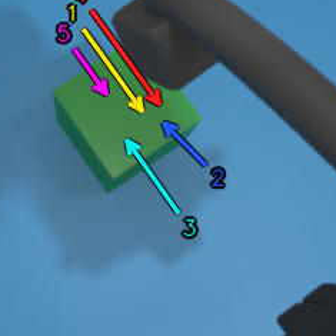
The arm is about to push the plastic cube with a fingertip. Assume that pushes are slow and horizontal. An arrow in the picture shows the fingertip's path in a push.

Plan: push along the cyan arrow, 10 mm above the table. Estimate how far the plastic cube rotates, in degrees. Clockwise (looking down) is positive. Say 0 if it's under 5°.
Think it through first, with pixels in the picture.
The push goes from (177, 212) to (127, 141).
In the picture, it goes mostly up.
The center of mass is at (122, 120). Projected to the push's height, it's at (120, 128).
The push's line passes through the center of mass.
Pushing up, through the center of mass, slides it with almost no turn.
Answer: 0
